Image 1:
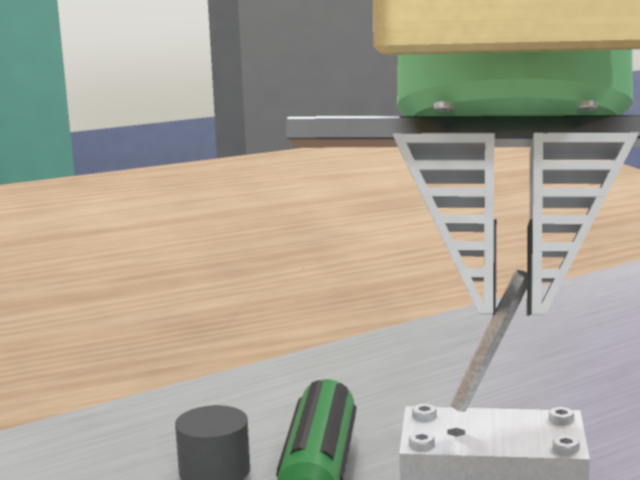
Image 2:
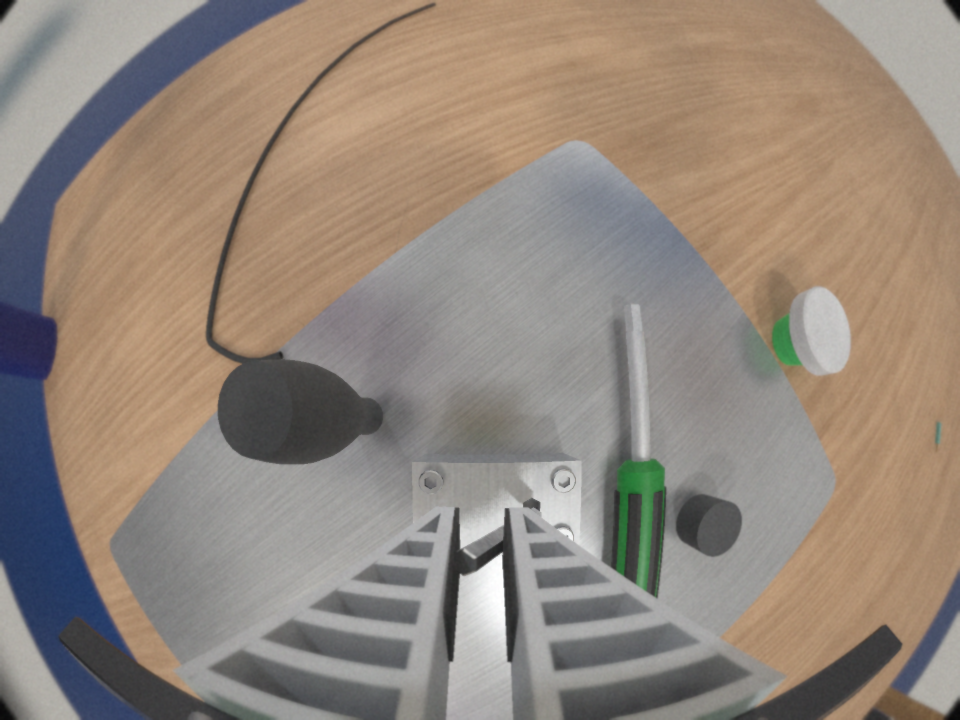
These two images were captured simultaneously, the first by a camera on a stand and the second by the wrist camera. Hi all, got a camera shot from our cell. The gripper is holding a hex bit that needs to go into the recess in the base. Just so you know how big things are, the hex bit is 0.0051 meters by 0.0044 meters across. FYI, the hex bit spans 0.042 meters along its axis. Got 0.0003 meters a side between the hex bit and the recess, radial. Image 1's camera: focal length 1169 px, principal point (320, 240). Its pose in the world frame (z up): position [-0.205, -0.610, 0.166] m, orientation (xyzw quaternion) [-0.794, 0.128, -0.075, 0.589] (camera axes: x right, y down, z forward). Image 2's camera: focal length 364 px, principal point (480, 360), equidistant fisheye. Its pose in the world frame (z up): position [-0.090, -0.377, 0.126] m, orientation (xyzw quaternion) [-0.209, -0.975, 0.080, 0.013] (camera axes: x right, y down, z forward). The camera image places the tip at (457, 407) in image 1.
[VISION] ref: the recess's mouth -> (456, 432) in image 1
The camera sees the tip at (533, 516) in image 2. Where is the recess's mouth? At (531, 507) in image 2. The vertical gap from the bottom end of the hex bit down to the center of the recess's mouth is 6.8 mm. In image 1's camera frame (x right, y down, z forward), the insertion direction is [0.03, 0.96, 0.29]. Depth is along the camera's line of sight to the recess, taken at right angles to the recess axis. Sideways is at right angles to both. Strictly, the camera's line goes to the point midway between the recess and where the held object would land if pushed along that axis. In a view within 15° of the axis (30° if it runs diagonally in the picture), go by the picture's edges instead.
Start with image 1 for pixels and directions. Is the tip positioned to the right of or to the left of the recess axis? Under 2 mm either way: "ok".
ok
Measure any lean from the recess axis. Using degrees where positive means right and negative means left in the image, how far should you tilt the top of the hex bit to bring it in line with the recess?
-23°
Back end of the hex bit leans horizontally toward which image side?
Right
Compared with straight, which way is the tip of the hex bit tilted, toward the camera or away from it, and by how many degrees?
Away from the camera, 4°
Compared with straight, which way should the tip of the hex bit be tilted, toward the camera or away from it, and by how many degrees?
Toward the camera, 4°
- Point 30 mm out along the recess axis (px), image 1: (456, 327)
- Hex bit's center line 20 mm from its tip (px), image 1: (488, 345)
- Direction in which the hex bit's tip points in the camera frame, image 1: [-0.35, 0.86, 0.38]
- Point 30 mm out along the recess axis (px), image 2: (550, 540)
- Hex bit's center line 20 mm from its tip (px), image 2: (508, 533)
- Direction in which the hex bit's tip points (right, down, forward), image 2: [0.40, 0.21, 0.89]
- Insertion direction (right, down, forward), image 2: [0.01, 0.16, 0.99]
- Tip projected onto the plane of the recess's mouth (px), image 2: (530, 510)
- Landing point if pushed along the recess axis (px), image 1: (457, 430)
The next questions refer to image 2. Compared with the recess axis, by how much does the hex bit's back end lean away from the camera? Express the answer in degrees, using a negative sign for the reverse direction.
-15
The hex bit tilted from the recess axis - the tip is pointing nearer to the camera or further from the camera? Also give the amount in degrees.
15° further
